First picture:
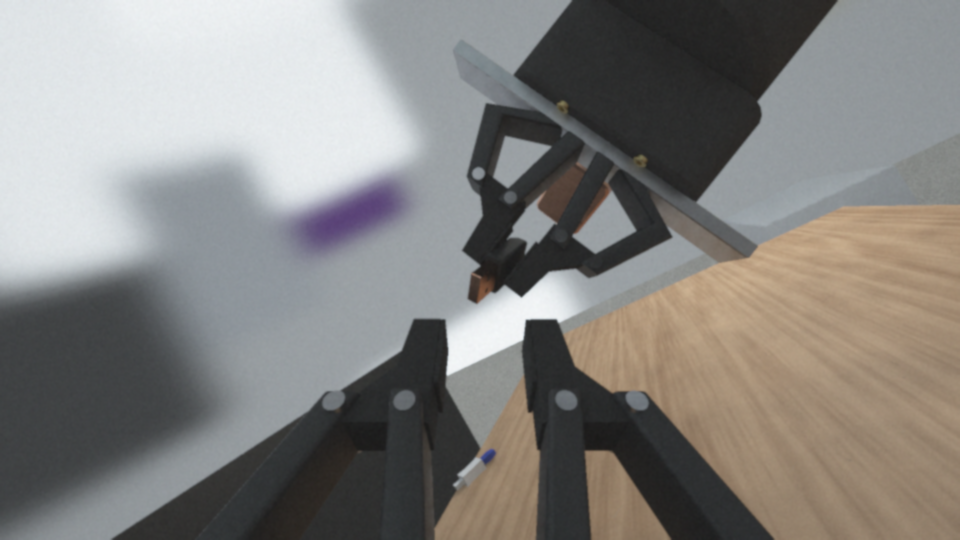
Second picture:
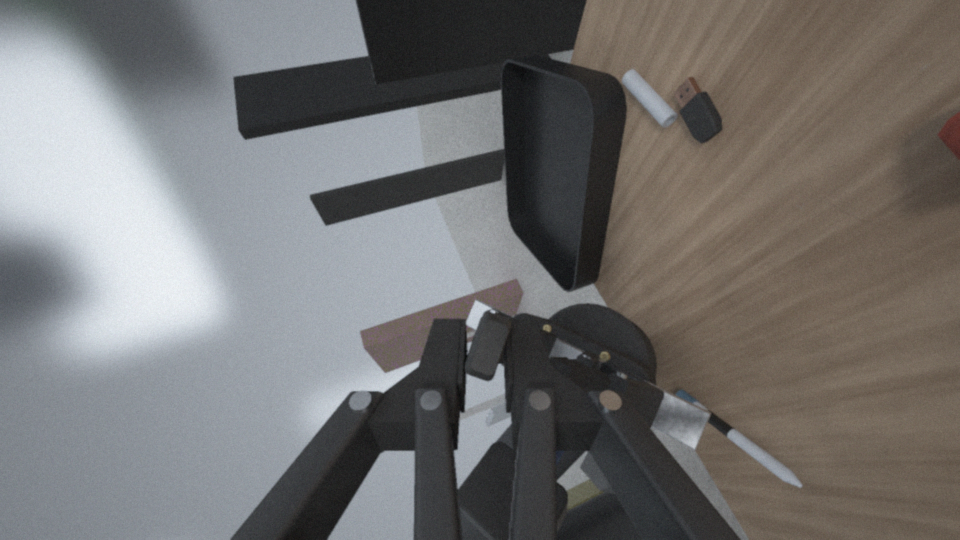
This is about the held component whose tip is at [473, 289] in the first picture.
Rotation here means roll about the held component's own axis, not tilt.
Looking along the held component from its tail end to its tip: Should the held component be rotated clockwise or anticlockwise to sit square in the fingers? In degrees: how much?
19 degrees anticlockwise
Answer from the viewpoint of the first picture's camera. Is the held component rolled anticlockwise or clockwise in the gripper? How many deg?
19 degrees anticlockwise
